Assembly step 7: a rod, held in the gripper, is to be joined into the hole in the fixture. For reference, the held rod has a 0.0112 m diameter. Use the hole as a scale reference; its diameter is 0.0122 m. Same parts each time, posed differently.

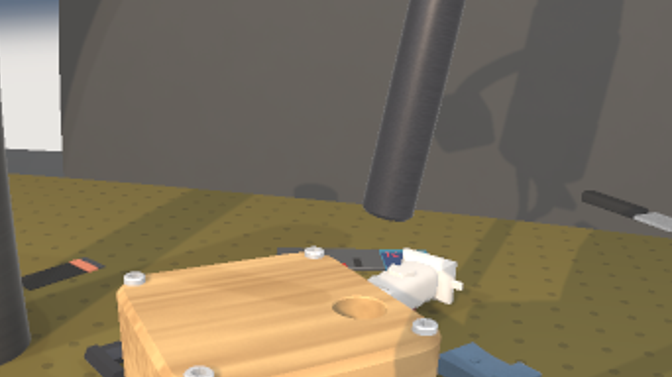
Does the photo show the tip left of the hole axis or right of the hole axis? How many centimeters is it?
Right, 0.4 cm

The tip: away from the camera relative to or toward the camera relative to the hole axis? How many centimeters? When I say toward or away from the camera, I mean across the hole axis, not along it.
0.0 cm

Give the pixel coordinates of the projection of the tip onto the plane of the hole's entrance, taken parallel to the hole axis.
(379, 308)

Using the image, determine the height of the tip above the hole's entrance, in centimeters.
2.2 cm

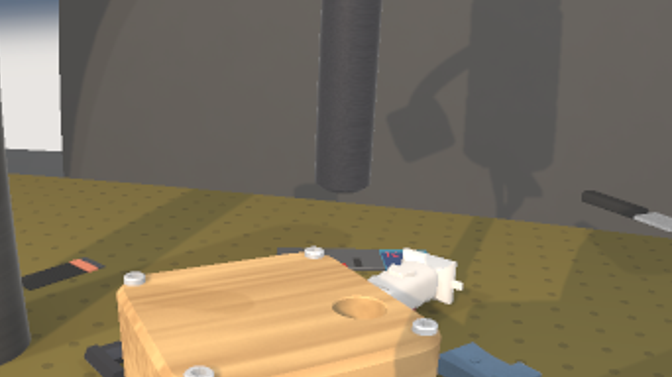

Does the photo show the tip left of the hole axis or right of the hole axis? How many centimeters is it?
Left, 0.5 cm

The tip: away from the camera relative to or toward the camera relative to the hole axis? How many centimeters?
Toward, 0.8 cm

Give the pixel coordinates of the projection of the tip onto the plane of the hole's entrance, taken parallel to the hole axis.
(335, 321)

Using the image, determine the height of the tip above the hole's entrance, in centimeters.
3.0 cm

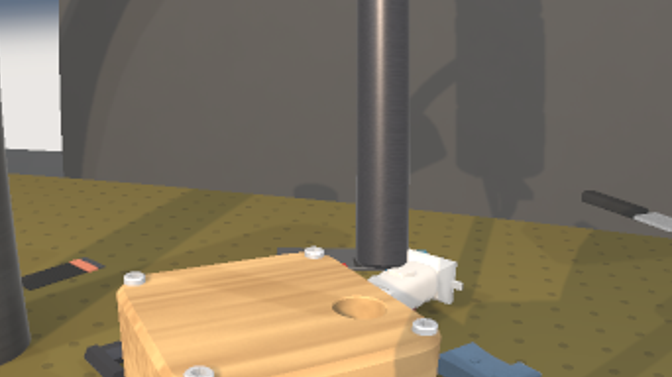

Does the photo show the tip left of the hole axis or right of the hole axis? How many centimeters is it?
Right, 0.4 cm

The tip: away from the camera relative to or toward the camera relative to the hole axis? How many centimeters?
Toward, 0.3 cm

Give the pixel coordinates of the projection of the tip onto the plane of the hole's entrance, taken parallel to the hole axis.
(378, 314)

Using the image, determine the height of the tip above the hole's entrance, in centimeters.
1.2 cm

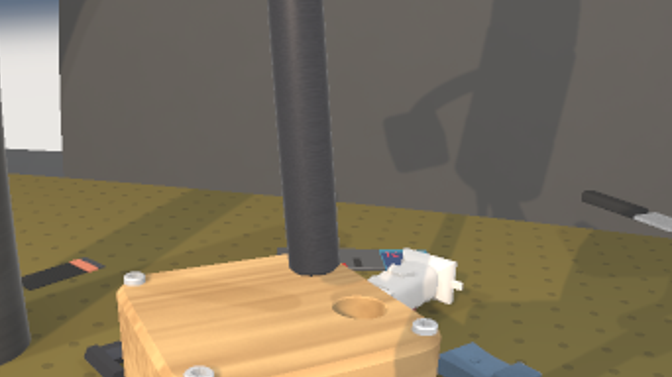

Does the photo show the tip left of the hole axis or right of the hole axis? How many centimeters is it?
Left, 1.0 cm

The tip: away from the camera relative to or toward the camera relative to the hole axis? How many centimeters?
Toward, 0.2 cm

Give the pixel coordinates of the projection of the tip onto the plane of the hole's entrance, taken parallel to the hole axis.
(313, 307)

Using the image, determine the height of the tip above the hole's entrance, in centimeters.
0.9 cm

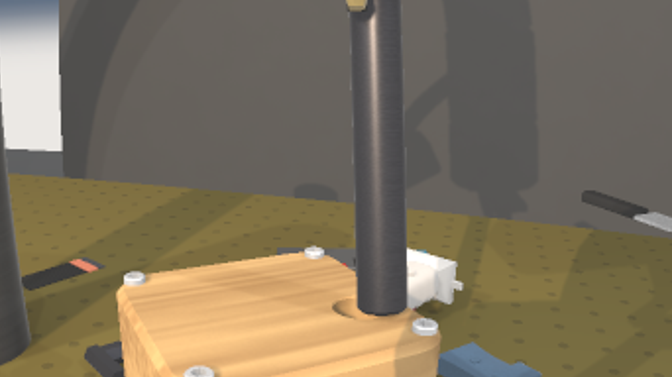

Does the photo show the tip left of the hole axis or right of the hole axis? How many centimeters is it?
Right, 0.5 cm

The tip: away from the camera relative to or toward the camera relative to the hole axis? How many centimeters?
Toward, 0.3 cm

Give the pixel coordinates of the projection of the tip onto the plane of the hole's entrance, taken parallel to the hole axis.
(382, 314)

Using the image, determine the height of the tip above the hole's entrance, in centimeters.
0.1 cm

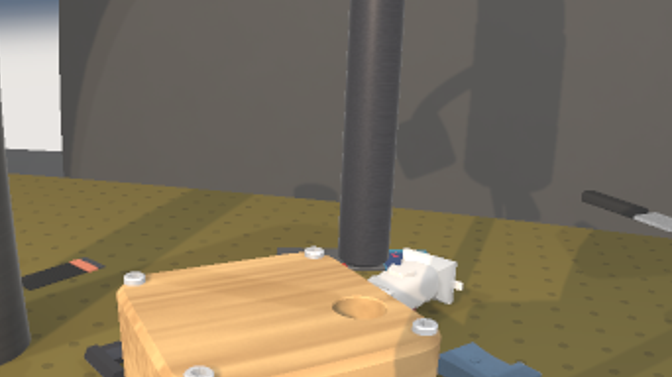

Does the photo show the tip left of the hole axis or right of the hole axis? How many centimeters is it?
0.0 cm

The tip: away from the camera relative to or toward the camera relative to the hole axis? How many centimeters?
0.0 cm

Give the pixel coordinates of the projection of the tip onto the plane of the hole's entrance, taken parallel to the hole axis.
(360, 307)

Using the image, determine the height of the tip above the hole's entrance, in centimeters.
1.1 cm

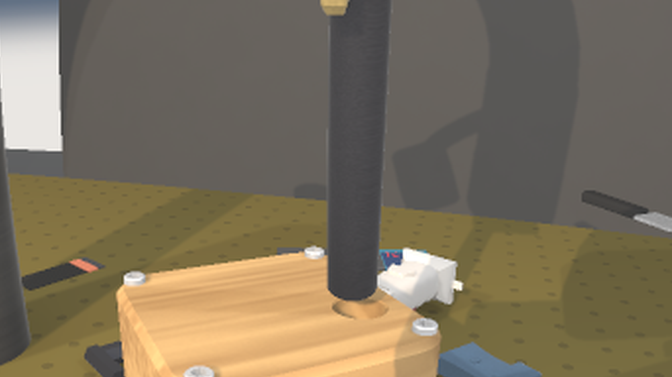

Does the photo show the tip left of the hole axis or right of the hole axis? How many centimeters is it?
Left, 0.2 cm

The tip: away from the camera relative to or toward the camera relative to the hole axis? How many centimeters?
0.0 cm

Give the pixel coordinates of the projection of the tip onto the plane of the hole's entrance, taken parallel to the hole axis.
(350, 306)

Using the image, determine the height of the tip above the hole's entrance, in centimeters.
0.4 cm
